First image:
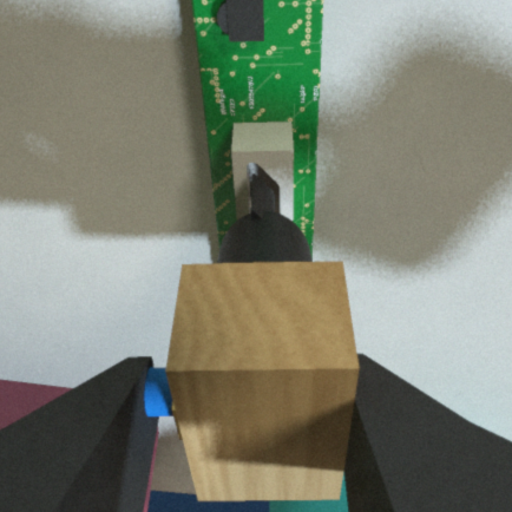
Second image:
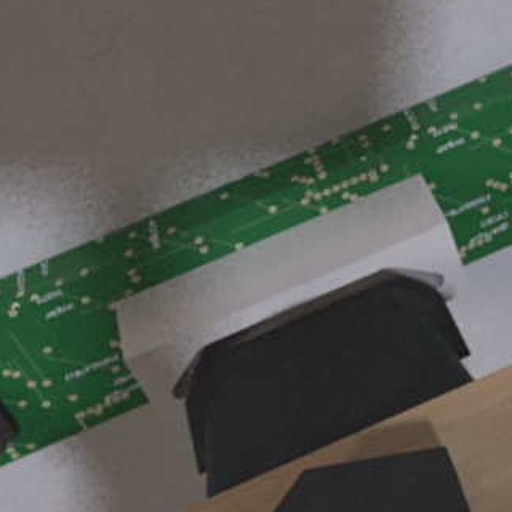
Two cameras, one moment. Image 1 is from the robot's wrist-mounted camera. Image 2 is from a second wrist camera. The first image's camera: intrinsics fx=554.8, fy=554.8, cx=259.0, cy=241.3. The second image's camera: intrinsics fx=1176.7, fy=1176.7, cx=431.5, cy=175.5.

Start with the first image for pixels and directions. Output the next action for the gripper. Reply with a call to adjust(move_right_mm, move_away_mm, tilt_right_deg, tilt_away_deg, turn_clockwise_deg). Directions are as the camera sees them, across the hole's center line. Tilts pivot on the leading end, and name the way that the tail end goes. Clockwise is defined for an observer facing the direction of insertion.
adjust(0.0, 0.0, 0, 0, 0)
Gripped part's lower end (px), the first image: (265, 232)
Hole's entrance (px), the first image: (265, 230)
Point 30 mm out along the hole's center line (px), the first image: (265, 333)
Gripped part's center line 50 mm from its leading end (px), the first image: (265, 433)
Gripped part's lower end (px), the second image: (305, 329)
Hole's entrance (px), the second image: (304, 324)
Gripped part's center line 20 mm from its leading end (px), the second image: (345, 442)
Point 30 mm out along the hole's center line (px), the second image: (366, 504)
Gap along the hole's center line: 0.0008 m
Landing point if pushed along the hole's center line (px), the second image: (304, 324)
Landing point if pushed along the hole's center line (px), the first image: (265, 230)
